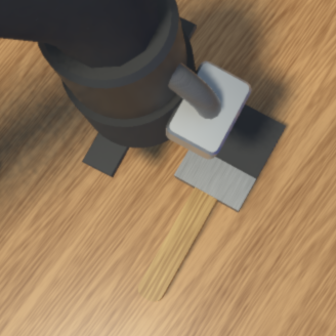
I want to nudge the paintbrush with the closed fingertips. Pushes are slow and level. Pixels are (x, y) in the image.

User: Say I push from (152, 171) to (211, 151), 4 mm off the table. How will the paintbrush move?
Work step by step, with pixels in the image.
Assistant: In the image, it goes mostly right.
The center of mass is at (212, 183).
The push's line passes above the center of mass.
Pushing right, above the center of mass, turns it clockwise.
Answer: It slides, and turns clockwise by about 10° (seen from above).
